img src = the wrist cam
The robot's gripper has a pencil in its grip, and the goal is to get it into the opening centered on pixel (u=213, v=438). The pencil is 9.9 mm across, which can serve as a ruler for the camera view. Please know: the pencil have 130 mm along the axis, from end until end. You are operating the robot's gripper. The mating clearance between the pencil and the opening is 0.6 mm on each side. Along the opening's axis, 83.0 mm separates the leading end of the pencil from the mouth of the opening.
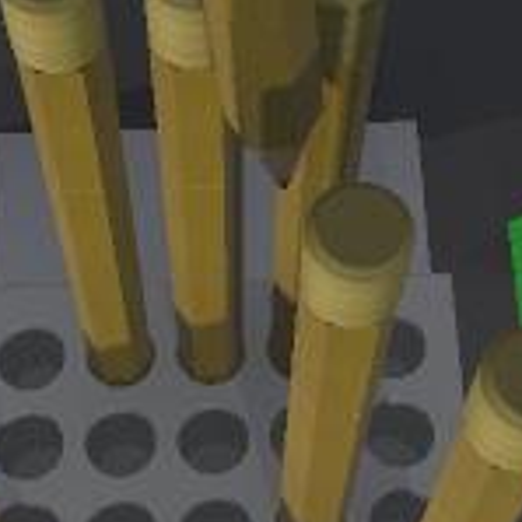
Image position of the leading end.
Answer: (283, 185)

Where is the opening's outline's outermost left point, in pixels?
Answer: (177, 438)

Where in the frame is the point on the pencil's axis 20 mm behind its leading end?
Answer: (270, 85)

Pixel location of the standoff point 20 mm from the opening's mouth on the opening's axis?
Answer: (211, 397)

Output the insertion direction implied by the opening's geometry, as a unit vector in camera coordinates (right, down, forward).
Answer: [0.00, 0.45, 0.89]

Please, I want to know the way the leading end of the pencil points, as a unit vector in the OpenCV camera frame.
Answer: [0.09, 0.50, 0.86]

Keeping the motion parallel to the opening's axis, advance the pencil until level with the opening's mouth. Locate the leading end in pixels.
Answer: (270, 418)

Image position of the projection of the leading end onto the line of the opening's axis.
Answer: (202, 212)

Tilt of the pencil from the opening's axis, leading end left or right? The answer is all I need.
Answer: right

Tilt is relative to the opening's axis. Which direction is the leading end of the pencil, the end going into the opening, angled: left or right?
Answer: right

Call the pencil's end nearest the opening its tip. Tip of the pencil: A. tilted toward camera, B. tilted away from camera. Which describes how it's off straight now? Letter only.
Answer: A

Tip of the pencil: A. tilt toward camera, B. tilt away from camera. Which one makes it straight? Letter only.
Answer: B

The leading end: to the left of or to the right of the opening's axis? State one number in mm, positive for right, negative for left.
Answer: 8.7

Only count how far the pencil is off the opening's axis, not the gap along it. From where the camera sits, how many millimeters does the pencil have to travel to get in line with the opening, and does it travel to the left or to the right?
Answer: 8.7 mm, to the left

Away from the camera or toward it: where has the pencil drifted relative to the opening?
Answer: Away from it

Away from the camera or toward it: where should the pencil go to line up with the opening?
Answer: Toward it
